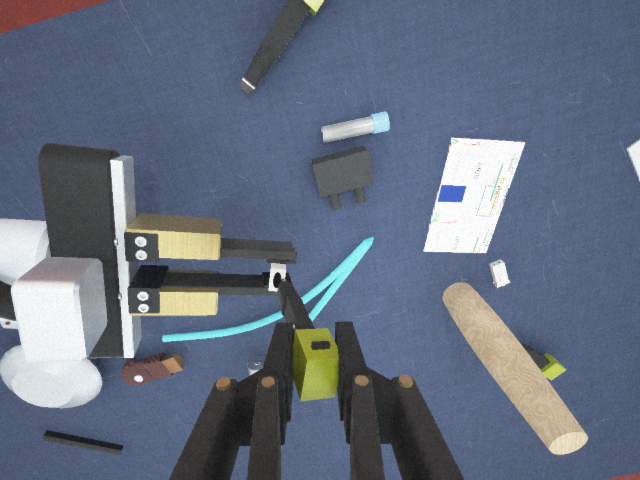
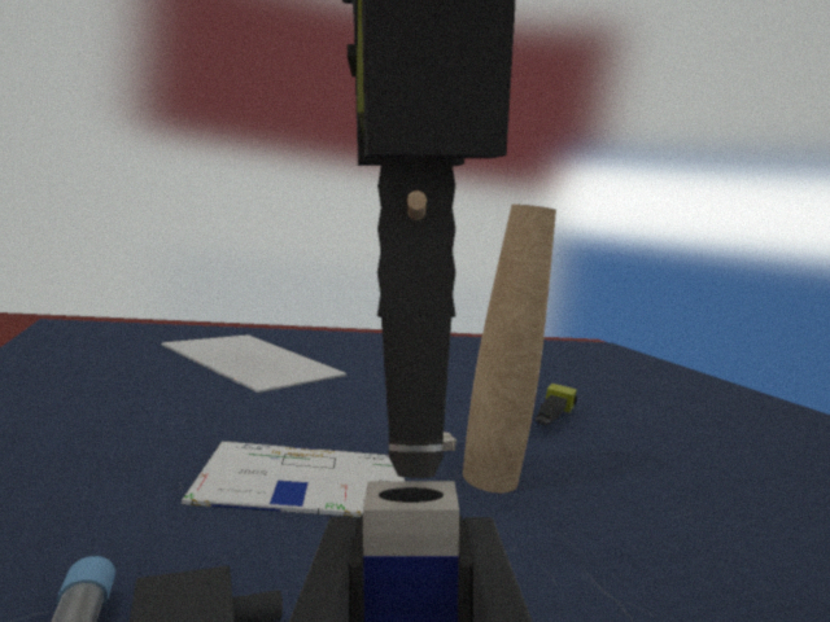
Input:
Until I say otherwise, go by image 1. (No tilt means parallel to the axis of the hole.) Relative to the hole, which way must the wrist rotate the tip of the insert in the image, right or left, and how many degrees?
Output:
Right, 11 degrees
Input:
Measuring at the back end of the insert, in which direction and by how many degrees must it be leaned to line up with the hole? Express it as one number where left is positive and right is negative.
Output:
+11°
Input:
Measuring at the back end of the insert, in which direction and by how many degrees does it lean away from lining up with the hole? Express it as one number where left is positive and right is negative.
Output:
-11°
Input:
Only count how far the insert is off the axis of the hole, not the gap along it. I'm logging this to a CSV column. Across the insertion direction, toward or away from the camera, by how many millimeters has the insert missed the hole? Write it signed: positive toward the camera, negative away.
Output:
-1.1
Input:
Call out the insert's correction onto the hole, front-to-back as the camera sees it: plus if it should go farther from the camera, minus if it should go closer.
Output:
-1.1 mm
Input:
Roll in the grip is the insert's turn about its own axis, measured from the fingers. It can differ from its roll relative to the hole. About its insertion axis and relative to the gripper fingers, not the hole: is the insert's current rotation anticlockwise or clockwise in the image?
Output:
clockwise
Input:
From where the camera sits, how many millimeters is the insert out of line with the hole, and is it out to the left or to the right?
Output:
3.3 mm, to the right
